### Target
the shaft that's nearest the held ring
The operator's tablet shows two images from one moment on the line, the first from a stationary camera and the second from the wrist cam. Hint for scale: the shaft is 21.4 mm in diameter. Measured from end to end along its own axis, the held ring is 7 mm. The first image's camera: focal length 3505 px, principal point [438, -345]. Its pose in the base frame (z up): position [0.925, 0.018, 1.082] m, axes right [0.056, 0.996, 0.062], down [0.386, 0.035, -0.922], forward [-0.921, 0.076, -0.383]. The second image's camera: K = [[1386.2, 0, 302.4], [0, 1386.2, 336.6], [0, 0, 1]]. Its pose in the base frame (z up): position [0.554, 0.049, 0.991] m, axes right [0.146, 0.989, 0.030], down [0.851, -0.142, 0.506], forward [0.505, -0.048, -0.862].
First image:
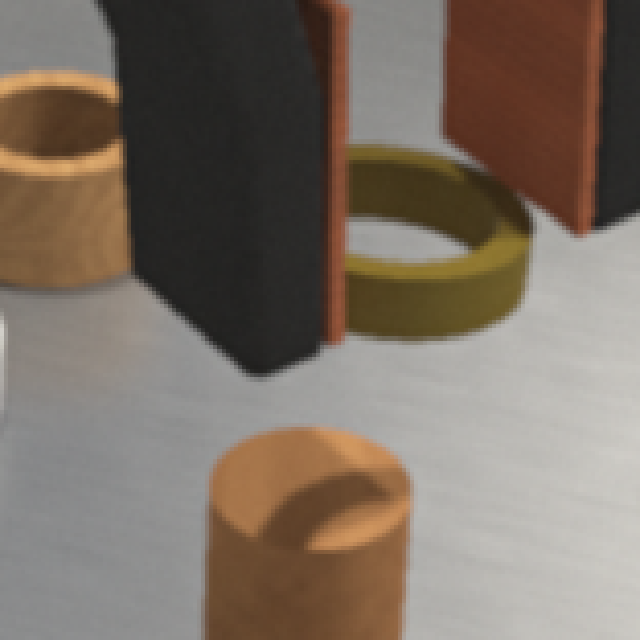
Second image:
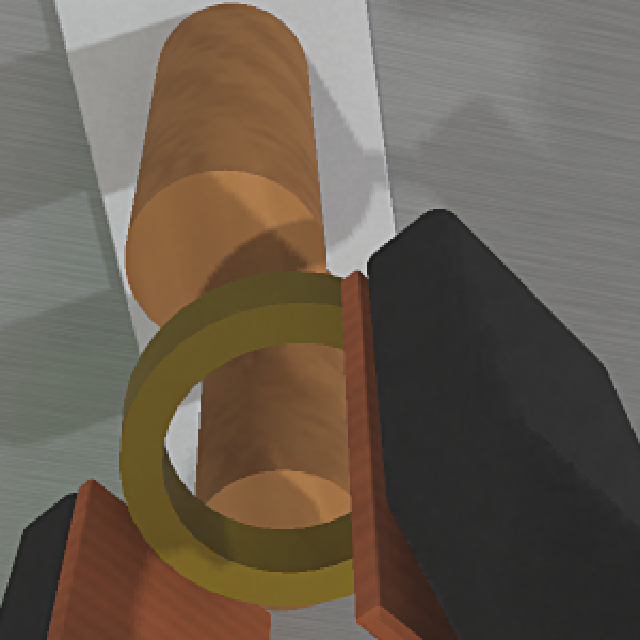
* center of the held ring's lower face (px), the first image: [381, 270]
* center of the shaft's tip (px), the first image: [311, 486]
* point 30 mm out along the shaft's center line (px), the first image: [325, 241]
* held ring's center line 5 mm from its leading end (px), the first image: [387, 226]
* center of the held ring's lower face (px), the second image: [288, 422]
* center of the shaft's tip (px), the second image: [226, 263]
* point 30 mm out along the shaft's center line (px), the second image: [220, 422]
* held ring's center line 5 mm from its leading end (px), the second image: [293, 450]
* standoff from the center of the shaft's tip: 28.1 mm
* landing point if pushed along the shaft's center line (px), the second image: [283, 274]
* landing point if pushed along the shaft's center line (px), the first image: [366, 501]
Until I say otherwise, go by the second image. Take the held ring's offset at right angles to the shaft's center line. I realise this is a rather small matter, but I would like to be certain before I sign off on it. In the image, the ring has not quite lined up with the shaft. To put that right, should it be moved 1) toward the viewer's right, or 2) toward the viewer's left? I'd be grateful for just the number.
2
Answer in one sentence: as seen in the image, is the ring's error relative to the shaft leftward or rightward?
Its error is rightward.
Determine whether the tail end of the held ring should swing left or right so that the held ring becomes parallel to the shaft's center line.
left
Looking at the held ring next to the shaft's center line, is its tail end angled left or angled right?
right
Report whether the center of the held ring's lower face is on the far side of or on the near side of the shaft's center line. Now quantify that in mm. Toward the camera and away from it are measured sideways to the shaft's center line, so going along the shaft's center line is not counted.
far side, 1.4 mm
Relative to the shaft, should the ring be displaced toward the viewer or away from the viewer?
Toward the viewer
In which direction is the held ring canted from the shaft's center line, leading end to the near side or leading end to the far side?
far side
